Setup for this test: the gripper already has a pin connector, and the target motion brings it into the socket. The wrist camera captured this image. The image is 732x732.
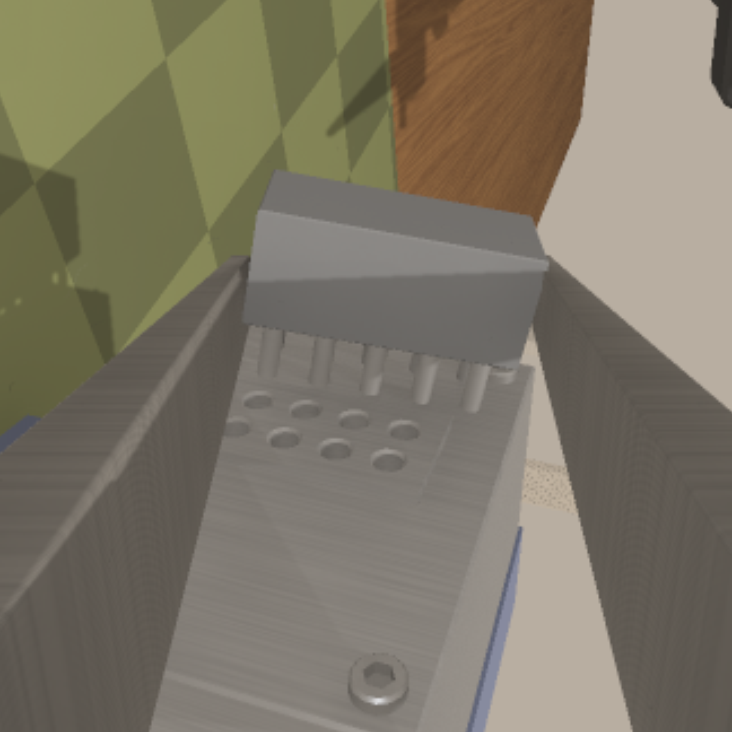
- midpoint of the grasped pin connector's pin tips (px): (369, 375)
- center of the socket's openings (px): (295, 423)
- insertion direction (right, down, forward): [-0.03, 0.93, 0.36]
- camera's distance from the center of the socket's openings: 13.4 cm
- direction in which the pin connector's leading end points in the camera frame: [-0.19, 0.90, 0.39]
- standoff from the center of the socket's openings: 3.1 mm
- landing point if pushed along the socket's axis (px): (369, 392)
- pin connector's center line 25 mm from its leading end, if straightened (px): (373, 229)
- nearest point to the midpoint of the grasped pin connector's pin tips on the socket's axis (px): (295, 405)
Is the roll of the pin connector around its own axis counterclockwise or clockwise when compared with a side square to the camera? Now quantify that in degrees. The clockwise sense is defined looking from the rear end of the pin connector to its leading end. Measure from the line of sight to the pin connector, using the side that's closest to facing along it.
counterclockwise, 5°
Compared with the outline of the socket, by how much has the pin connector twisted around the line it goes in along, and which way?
Anticlockwise, 17°.
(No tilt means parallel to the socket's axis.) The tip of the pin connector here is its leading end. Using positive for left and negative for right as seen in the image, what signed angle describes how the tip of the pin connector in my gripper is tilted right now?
9°
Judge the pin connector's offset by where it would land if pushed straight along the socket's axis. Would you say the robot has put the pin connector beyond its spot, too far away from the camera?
Yes
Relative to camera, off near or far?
Far
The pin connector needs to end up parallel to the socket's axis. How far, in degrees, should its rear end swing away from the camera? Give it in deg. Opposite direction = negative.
3
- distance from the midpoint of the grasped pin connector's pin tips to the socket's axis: 14.3 mm
